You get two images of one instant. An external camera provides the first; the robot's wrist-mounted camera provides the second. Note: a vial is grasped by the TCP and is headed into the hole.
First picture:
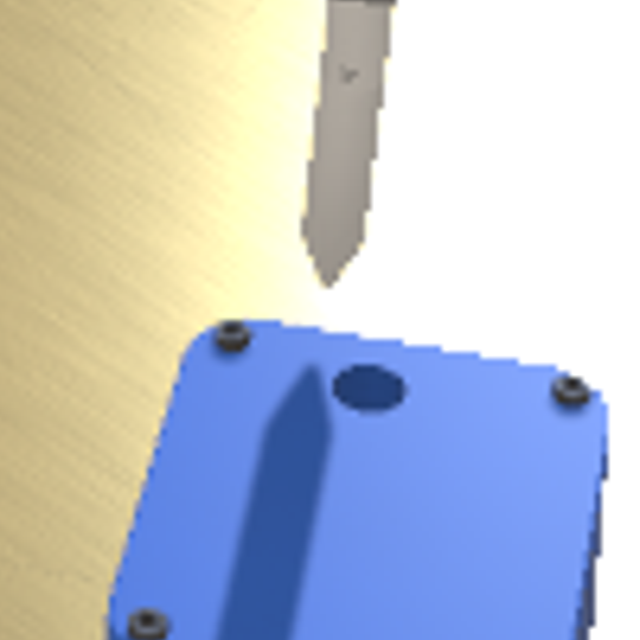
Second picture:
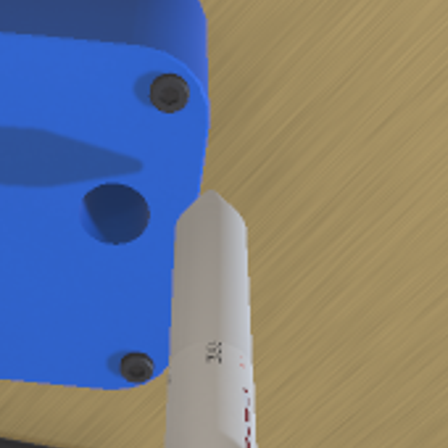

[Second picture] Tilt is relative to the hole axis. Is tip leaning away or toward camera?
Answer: toward

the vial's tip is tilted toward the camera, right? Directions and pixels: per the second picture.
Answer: yes

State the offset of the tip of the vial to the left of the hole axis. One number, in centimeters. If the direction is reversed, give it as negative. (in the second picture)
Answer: -1.2

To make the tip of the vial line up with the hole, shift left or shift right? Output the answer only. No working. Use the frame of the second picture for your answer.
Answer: Left

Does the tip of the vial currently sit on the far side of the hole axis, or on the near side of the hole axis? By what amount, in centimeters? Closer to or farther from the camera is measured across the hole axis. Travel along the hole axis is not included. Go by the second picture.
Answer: 0.7 cm to the near side

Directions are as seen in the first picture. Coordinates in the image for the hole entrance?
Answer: [368, 388]

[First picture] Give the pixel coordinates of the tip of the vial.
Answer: [327, 282]

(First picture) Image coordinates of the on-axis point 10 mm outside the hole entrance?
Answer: [373, 322]

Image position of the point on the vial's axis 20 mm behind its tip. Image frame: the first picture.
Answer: [343, 153]

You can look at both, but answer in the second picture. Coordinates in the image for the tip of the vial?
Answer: [210, 197]

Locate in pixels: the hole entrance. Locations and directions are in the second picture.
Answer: [114, 214]

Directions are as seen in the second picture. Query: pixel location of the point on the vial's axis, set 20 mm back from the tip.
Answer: [210, 297]

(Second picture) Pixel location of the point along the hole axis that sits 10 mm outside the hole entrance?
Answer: [109, 255]

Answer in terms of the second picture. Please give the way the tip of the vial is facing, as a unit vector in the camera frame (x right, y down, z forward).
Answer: [0.00, -0.61, 0.79]

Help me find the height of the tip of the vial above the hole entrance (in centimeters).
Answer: 0.6

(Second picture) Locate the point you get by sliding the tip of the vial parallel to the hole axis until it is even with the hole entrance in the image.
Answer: [209, 173]

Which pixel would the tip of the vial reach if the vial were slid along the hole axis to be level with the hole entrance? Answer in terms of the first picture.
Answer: [324, 321]
